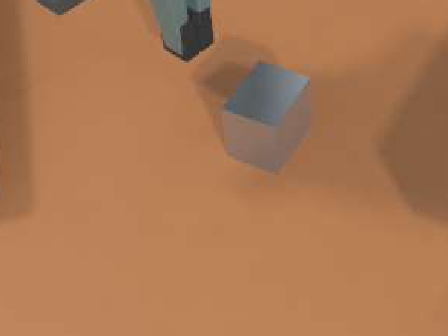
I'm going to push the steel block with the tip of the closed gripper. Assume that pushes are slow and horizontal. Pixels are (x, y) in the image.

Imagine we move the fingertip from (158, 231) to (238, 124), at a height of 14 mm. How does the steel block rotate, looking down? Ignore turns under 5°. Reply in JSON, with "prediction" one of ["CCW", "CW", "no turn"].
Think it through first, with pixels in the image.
In the image, it goes mostly up.
The center of mass is at (268, 117).
The push's line passes left of the center of mass.
Pushing up, left of the center of mass, turns it clockwise.
Answer: {"prediction": "CW"}
